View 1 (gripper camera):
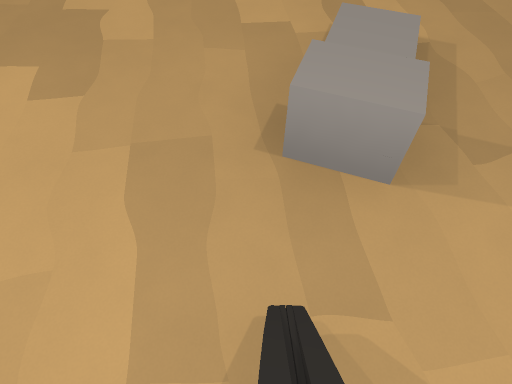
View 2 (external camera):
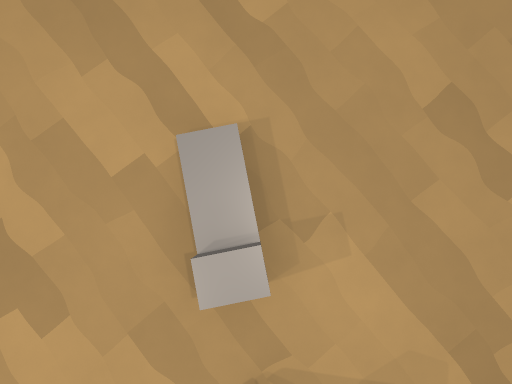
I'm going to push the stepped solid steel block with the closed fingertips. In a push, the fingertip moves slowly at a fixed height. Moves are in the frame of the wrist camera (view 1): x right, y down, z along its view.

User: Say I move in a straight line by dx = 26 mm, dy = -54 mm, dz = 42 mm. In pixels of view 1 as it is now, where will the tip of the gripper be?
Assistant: [339, 143]

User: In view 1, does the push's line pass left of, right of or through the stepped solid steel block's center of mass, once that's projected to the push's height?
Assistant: Through it

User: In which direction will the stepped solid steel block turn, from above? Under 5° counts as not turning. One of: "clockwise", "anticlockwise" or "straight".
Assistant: straight
